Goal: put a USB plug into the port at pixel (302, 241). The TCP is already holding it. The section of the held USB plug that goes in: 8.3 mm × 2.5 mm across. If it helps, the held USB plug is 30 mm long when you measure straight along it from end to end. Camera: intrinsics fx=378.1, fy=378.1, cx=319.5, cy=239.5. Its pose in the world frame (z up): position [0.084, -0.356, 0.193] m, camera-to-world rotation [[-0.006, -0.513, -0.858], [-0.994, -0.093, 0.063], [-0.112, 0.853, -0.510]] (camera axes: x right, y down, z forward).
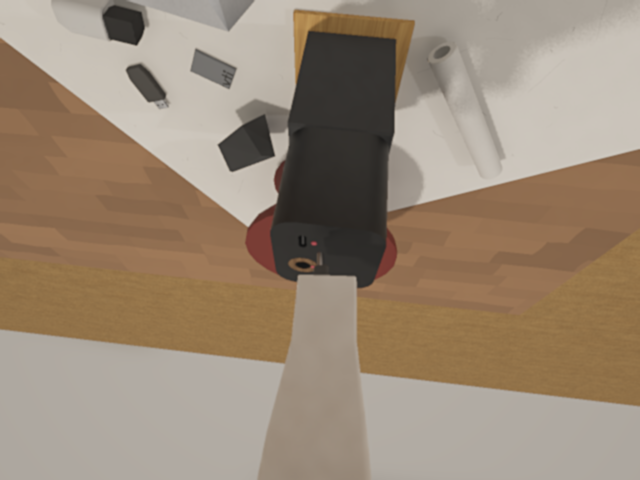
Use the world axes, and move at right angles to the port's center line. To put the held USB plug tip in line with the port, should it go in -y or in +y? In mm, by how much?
8 mm +y
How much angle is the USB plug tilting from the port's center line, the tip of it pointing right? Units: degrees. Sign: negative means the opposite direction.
-9
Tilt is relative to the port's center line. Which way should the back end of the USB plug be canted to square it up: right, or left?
It should be canted left.
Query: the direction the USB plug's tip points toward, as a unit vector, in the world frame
[-0.09, 0.16, -0.98]
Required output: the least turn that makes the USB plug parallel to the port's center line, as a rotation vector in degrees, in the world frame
[-9, -5, 0]
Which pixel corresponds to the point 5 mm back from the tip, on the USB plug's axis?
[321, 269]
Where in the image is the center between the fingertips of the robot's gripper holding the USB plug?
[327, 294]
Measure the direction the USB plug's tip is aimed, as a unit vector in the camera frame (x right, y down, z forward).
[-0.05, -0.81, 0.59]
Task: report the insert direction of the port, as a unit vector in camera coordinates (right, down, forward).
[0.11, -0.85, 0.51]
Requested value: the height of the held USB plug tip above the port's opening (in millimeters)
6
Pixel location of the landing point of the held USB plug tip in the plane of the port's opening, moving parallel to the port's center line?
[322, 243]
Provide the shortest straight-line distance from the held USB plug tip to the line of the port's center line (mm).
8
